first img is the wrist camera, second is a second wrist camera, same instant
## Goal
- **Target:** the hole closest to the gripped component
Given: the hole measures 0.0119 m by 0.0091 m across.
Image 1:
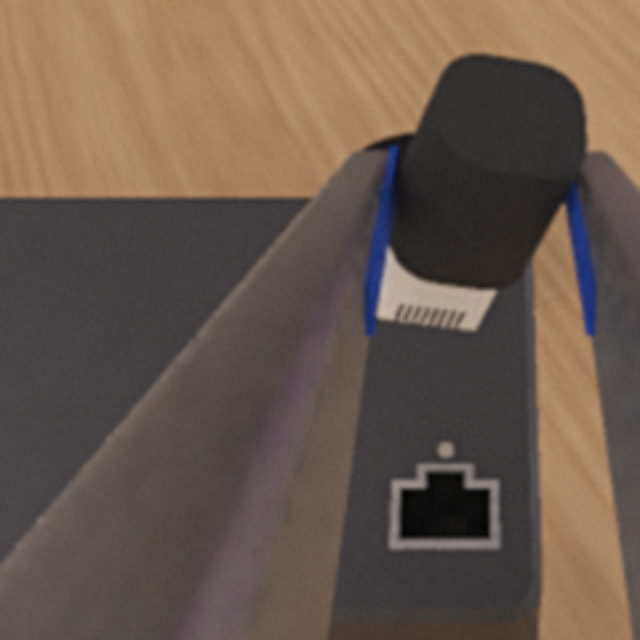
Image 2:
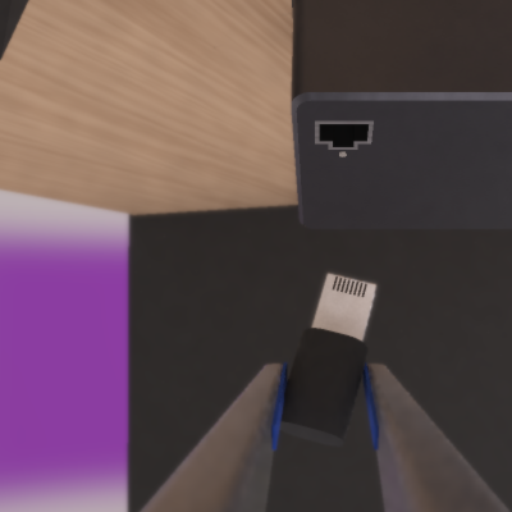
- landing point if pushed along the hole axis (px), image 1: (433, 433)
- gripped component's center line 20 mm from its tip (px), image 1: (469, 206)
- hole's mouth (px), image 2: (343, 132)
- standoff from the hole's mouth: 35.3 mm
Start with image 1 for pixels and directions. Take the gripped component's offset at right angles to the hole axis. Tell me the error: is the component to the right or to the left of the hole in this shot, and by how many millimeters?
To the left, 1.0 millimeters
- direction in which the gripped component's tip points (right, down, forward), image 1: [-0.26, 0.64, 0.72]
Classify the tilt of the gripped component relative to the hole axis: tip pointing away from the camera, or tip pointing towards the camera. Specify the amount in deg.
away, 1 deg
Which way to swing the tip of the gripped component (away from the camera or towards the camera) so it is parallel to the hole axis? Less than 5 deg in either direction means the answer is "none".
none
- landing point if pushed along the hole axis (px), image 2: (349, 159)
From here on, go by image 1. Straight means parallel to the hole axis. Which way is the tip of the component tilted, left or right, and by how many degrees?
Left, 15 degrees
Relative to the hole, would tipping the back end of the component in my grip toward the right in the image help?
No
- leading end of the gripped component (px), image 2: (351, 284)
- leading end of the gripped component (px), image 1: (425, 299)
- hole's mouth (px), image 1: (445, 513)
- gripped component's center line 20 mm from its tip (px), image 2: (329, 362)
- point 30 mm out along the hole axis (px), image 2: (345, 242)
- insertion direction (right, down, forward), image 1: [0.00, 0.67, 0.74]
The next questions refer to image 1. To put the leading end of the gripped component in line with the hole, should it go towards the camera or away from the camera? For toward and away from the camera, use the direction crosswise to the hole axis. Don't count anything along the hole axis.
towards
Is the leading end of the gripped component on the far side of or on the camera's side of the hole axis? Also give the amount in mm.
far side, 11.0 mm
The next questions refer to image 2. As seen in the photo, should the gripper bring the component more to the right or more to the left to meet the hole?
It should bring it more to the left.
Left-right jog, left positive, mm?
1.3 mm
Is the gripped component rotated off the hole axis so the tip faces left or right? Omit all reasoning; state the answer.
right
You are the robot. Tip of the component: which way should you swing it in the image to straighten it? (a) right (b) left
b
